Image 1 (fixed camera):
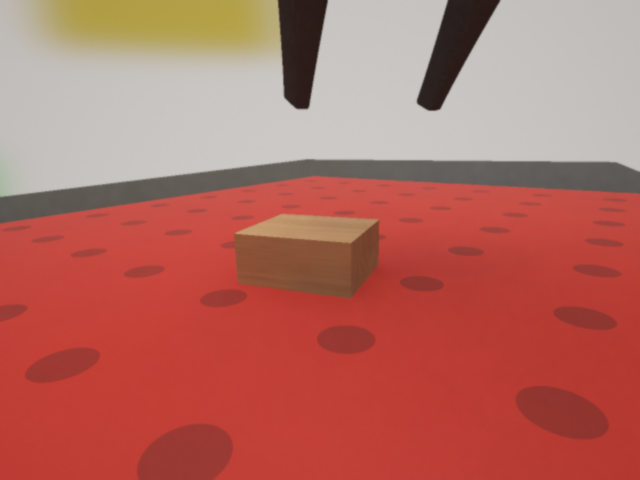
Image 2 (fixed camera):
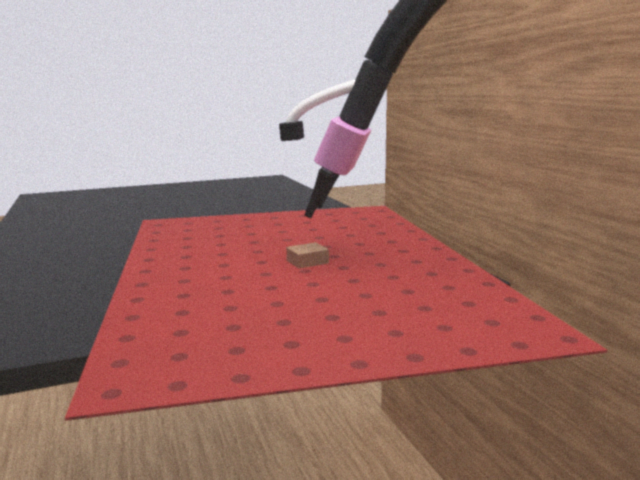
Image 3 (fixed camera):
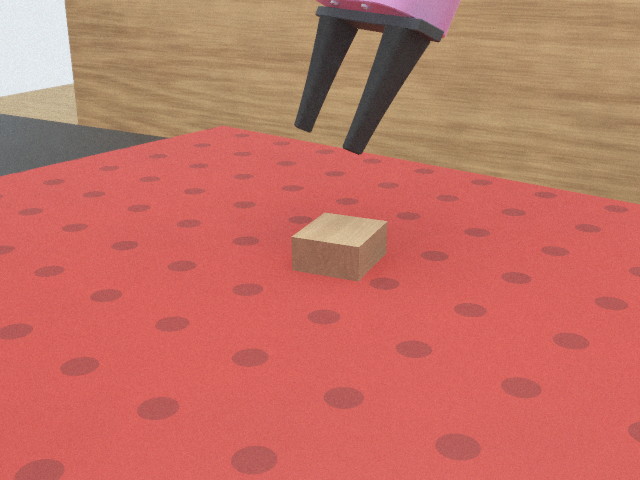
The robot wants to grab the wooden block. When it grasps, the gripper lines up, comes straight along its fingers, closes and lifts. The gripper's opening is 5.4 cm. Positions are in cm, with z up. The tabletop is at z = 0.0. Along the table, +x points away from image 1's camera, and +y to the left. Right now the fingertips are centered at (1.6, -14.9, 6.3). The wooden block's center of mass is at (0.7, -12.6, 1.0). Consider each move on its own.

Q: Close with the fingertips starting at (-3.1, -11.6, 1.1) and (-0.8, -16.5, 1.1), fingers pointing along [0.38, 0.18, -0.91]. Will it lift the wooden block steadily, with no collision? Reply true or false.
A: false

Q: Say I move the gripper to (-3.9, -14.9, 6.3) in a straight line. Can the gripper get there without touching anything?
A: Yes.

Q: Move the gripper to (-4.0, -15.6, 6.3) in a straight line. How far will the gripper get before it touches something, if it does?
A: All the way

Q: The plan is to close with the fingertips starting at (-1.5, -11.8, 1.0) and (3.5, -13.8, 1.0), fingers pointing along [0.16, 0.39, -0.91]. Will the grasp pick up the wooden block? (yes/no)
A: yes

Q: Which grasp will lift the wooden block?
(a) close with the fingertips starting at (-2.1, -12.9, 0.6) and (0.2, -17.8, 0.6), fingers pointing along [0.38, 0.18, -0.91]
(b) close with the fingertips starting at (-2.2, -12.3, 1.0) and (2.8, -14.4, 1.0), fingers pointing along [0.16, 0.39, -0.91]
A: (b)

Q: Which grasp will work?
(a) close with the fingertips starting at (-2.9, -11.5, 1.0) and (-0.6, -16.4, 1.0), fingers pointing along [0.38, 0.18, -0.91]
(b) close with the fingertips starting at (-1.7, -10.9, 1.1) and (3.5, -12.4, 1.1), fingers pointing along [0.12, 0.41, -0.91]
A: (b)
